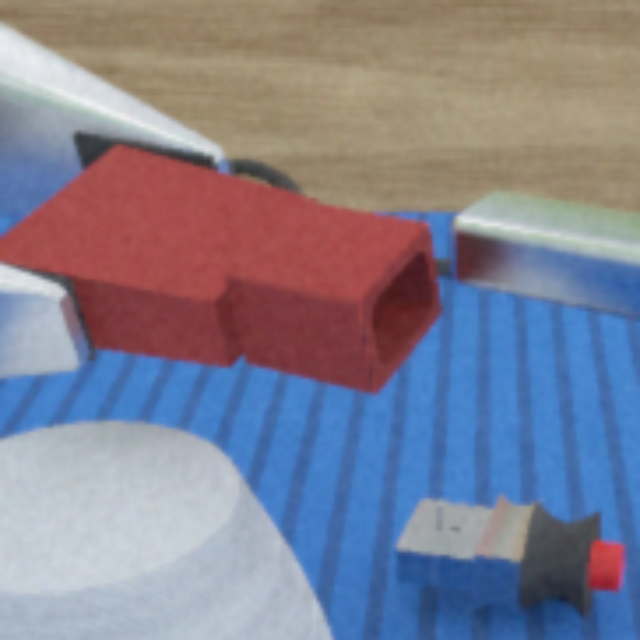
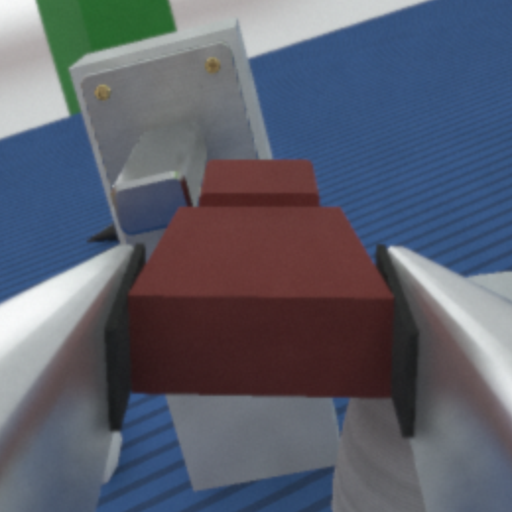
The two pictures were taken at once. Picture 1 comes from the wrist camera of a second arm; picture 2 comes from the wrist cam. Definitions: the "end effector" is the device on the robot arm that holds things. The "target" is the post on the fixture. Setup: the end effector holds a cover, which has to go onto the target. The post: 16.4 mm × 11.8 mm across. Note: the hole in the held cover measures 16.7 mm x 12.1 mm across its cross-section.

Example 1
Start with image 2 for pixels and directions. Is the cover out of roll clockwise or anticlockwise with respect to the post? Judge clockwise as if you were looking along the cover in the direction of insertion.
clockwise
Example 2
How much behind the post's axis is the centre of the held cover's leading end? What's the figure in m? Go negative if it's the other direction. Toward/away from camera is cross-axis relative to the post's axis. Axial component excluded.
-0.0056
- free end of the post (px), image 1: [472, 235]
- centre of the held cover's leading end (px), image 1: [403, 308]
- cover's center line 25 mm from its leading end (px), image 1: [260, 278]
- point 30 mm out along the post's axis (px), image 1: [311, 206]
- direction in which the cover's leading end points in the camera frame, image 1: [0.89, 0.20, -0.40]
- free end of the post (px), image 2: [151, 205]
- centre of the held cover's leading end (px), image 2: [259, 199]
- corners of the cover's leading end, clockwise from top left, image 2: [205, 159], [312, 159], [311, 239], [207, 238]
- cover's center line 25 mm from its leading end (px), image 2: [259, 243]
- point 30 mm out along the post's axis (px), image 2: [131, 260]
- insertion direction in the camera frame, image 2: [0.07, -0.25, 0.97]
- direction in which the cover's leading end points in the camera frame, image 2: [0.07, -0.25, 0.97]
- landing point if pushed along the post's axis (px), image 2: [259, 199]
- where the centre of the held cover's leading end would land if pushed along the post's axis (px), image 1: [404, 308]
